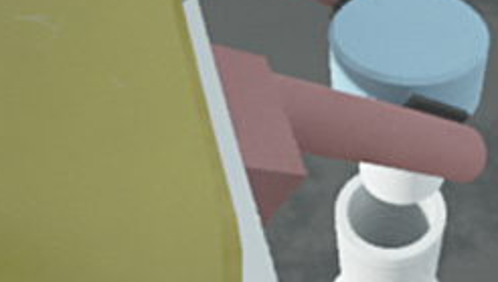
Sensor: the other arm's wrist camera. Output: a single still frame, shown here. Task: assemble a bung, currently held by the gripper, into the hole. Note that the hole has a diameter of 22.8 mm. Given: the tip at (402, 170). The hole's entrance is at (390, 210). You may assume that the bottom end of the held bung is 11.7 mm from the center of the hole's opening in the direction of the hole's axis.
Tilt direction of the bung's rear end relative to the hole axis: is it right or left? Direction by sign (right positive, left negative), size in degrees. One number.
0

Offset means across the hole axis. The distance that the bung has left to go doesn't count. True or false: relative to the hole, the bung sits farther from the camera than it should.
True

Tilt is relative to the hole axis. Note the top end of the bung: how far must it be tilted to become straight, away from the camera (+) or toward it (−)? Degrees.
-3°

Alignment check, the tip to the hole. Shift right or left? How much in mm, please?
Left, 2.6 mm

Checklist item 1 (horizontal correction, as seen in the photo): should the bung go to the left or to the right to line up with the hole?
Left
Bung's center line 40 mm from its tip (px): (408, 41)
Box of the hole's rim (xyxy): [346, 174, 434, 249]
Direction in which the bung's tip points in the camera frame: [0.05, 0.52, 0.85]
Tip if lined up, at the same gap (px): (391, 184)
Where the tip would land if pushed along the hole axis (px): (401, 197)
